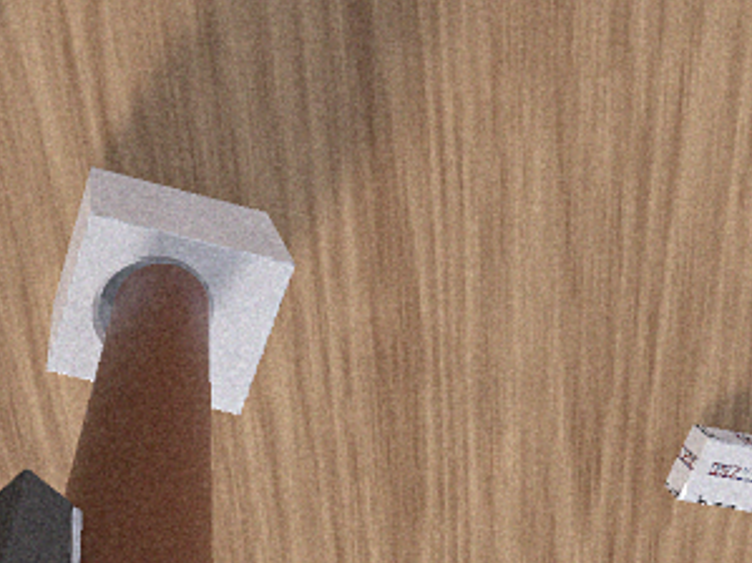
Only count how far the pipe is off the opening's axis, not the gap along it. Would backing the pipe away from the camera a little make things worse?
No
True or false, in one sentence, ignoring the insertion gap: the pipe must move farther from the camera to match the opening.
True, it must move farther from the camera.
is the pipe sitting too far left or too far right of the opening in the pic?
too far right
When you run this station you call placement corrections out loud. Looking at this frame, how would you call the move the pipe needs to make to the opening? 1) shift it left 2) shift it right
1
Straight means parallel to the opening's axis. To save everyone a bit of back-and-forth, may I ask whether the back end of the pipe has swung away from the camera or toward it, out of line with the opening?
Toward
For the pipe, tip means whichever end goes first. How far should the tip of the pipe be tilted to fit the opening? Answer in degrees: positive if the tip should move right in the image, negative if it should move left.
-6.0°
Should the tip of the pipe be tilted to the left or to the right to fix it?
The tip should be tilted to the left.
